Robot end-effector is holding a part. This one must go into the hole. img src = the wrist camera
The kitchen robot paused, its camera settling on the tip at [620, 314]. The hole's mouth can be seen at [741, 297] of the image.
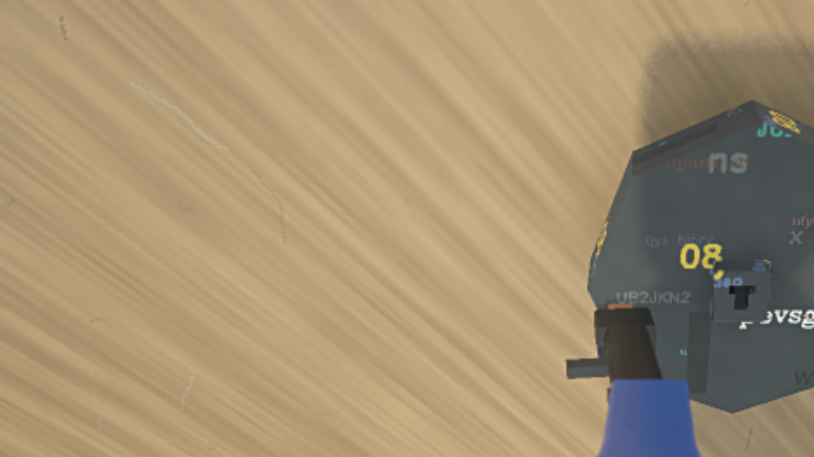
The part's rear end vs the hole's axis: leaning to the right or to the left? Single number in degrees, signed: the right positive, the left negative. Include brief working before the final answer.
Tip at [620, 314]
30 mm back along its center line: [632, 366]
If it were straight, that would be at [617, 386]
The difference has a component of 17.4 px to the right
At about 4.7 px/mm, that's 17.4 / 4.7 = 3.7 mm
Its rear end leans asin(3.7 / 30) = 7° that way, so its tip points to the left
Answer: 7
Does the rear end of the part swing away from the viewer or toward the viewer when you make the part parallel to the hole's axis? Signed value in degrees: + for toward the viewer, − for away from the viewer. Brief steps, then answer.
If it were straight, the part would be seen about 30° from end-on
It's seen about 21° from end-on
Its rear end leans 30 - 21 = 9° toward the viewer, so its tip points away from the viewer
Answer: -9
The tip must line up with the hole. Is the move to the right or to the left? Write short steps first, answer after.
Tip at [620, 314], hole at [741, 297]
Gap along the axis ≈ 4.7 mm
Pushed straight in, it lands at [620, 304]
Its miss has a component of 121.2 px to the left
Scale that way ≈ 4.02 px/mm
Offset = 121.2 / 4.02 = 30.1 mm
Answer: right
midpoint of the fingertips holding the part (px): [649, 453]
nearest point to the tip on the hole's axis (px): [743, 307]
